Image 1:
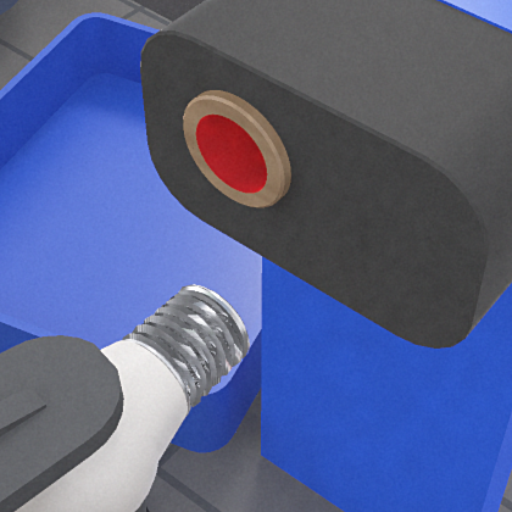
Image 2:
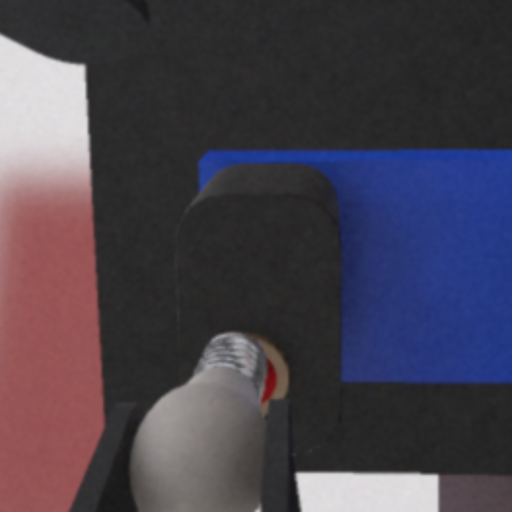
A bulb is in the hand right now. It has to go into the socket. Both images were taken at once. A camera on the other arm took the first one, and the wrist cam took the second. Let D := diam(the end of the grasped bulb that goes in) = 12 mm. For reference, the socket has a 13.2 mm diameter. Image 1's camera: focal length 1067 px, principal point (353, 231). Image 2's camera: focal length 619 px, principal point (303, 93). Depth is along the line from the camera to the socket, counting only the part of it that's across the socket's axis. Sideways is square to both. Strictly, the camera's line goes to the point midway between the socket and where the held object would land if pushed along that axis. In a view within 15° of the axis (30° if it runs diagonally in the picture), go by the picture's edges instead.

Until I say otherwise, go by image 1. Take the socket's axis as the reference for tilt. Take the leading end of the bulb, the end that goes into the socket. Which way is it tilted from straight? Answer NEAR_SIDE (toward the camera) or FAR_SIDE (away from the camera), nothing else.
FAR_SIDE

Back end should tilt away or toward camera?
away

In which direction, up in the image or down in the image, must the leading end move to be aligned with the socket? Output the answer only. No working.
up

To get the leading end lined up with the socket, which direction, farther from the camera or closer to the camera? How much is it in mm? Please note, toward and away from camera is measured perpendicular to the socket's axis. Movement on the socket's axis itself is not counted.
farther, 8 mm

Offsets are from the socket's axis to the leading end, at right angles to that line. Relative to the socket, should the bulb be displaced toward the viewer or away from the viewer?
Away from the viewer
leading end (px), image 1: (215, 321)
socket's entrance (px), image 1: (231, 154)
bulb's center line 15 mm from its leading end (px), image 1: (131, 397)
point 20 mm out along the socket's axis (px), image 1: (133, 233)
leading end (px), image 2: (235, 362)
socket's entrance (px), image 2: (247, 378)
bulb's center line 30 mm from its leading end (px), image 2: (193, 488)
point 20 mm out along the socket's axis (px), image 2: (233, 439)
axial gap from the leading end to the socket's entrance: 24 mm
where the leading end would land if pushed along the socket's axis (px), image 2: (251, 302)
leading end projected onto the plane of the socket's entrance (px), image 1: (328, 215)
